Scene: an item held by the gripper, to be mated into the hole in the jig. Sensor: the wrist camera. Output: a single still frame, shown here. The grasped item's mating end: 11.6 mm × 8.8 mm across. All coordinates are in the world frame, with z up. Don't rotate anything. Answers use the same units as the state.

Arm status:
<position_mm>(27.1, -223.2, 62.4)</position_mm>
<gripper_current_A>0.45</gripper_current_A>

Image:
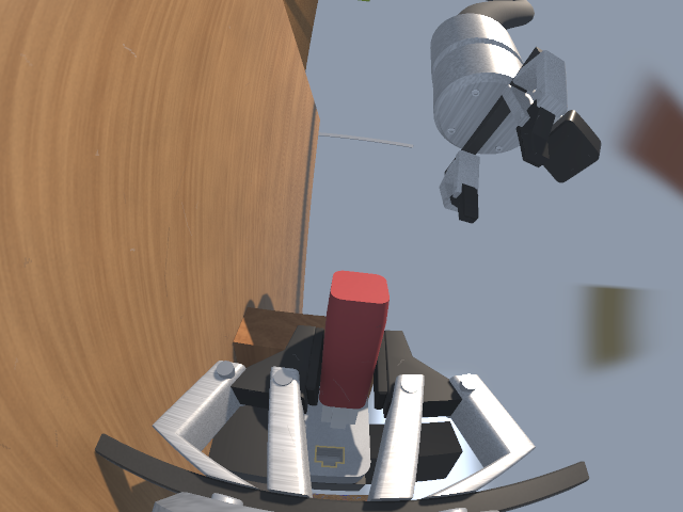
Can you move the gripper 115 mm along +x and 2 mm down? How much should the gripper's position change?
(115.0, 0.0, -2.0)
